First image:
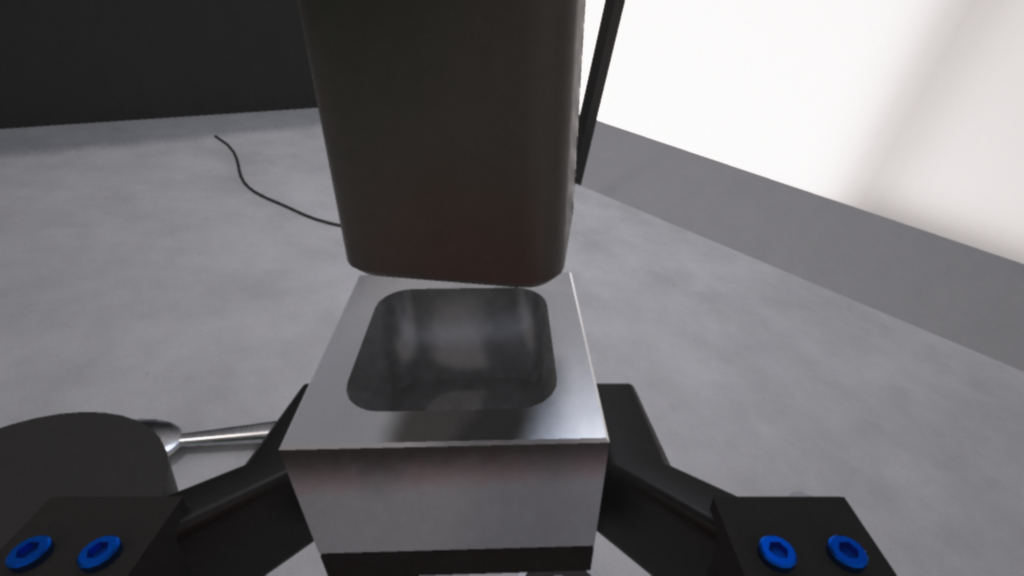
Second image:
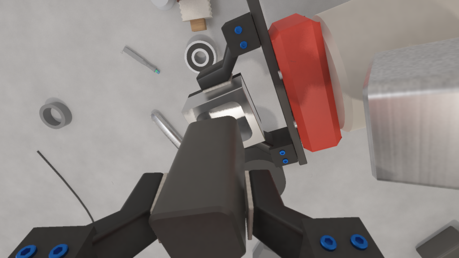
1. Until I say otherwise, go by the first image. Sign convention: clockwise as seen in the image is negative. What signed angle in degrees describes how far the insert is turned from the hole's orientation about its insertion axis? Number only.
-10.5
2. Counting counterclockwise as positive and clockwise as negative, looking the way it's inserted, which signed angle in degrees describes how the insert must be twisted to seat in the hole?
10.5°
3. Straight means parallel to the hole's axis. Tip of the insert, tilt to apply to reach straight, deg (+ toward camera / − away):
-2.5°
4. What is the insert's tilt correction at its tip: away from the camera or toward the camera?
The tip needs 2.5° away from the camera.
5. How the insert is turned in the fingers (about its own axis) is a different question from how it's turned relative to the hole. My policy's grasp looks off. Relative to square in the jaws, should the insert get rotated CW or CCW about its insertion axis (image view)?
CW
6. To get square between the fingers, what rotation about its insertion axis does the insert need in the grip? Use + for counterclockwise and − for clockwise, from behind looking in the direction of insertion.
-12.5°
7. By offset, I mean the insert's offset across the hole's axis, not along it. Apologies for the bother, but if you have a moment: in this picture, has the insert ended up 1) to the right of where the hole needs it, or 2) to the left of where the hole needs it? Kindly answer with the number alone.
1
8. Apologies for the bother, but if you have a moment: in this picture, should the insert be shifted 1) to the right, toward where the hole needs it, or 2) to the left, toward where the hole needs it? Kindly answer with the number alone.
2
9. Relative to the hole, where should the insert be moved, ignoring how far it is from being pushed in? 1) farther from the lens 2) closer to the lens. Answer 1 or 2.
2
